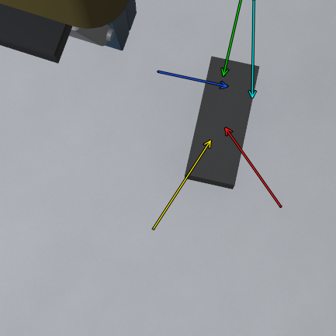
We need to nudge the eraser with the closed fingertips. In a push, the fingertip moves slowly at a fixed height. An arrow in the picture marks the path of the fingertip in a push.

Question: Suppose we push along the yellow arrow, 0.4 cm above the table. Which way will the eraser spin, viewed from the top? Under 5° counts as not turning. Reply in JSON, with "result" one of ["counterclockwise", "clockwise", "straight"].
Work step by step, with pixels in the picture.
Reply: The push goes from (153, 228) to (210, 140).
In the picture, it goes mostly up.
The center of mass is at (222, 122).
The push's line passes through the center of mass.
Pushing up, through the center of mass, slides it with almost no turn.
Answer: {"result": "straight"}
